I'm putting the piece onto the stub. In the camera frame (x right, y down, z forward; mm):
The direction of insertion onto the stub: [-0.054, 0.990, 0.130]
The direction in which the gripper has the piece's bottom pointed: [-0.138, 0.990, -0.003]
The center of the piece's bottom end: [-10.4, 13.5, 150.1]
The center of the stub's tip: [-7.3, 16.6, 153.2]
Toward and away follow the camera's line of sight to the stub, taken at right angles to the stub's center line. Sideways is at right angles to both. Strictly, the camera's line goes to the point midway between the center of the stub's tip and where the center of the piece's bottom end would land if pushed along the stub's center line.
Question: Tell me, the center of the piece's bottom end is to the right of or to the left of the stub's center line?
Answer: left
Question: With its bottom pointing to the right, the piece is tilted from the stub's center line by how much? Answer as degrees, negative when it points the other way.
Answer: -5
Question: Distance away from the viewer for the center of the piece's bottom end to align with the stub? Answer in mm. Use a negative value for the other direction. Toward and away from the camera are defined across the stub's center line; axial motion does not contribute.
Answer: 2.6
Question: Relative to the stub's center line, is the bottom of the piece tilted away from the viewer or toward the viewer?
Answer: toward
